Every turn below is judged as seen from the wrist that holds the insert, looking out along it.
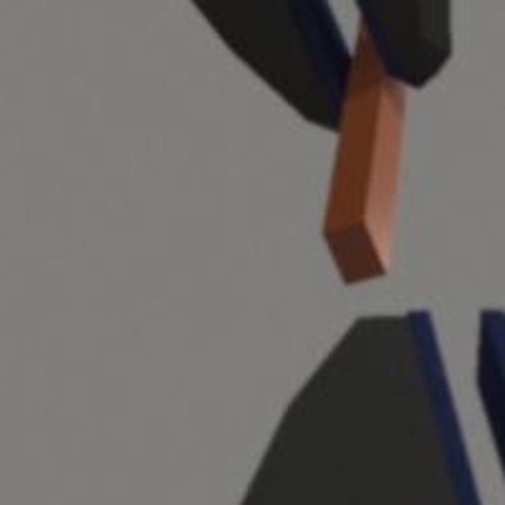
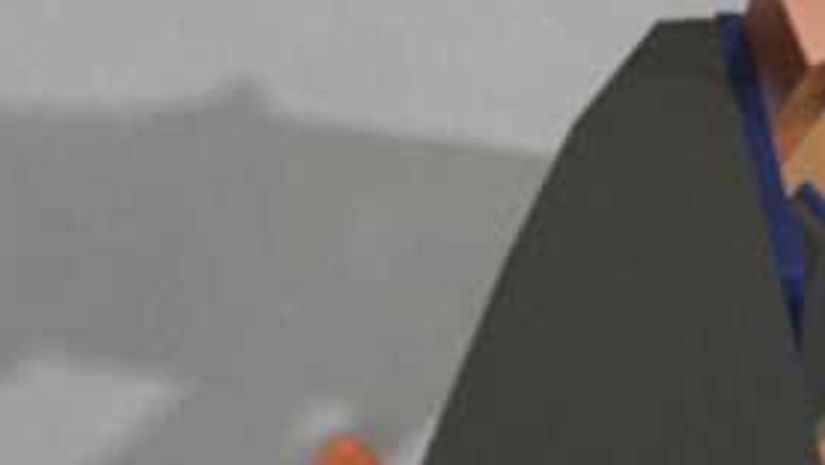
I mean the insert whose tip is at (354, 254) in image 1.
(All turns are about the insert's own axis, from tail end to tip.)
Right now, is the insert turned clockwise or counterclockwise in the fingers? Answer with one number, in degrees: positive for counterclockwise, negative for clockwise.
20

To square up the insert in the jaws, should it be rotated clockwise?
yes
